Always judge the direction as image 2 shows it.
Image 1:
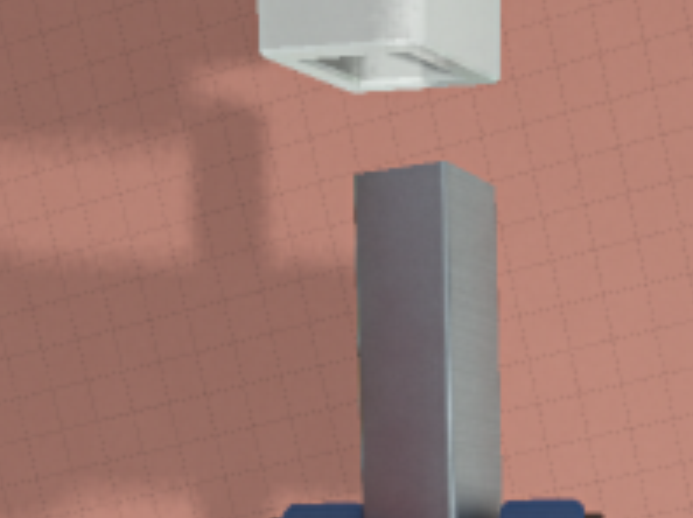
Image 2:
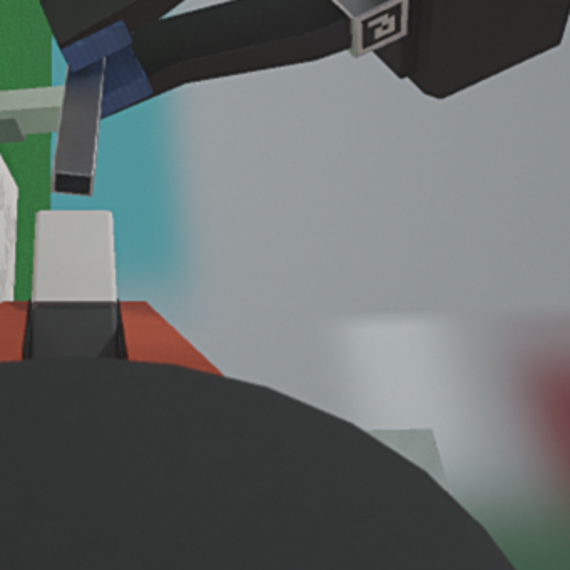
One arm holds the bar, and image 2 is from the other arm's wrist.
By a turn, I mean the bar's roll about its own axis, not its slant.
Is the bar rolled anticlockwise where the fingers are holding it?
no
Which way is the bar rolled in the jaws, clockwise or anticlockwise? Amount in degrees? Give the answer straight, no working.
clockwise, 22.6 deg
